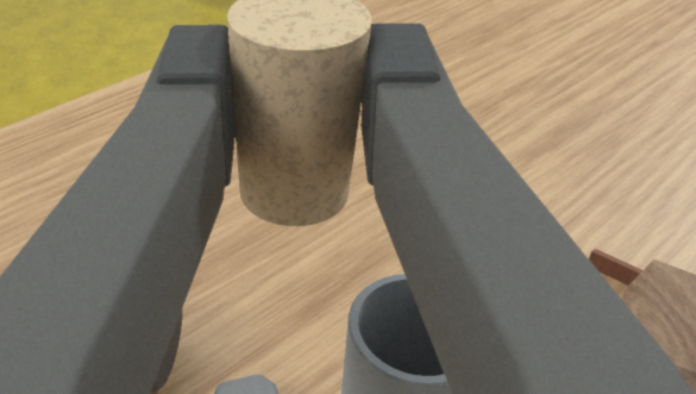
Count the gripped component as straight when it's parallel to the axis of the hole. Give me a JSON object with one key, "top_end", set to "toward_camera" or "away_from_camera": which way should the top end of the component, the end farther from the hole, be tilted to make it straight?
{"top_end": "toward_camera"}
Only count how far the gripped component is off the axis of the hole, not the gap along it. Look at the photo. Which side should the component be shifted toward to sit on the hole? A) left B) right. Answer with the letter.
B
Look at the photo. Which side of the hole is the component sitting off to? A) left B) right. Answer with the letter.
A
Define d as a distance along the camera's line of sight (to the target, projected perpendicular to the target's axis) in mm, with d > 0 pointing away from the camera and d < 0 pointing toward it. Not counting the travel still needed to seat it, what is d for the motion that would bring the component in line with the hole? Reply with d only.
-12
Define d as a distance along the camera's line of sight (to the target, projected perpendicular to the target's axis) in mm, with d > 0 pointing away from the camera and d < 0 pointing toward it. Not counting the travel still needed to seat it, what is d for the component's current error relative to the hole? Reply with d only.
12
